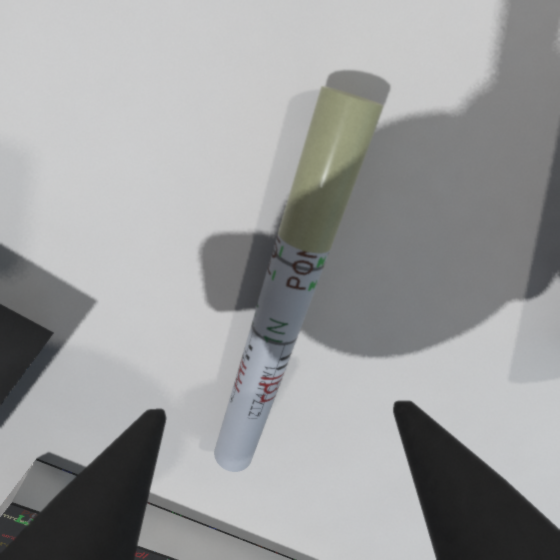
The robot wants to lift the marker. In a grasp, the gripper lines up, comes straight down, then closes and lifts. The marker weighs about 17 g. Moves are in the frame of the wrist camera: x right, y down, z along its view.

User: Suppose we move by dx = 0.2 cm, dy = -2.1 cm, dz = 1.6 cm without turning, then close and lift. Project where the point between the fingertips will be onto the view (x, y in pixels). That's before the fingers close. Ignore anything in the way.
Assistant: (287, 327)

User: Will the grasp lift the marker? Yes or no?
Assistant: No
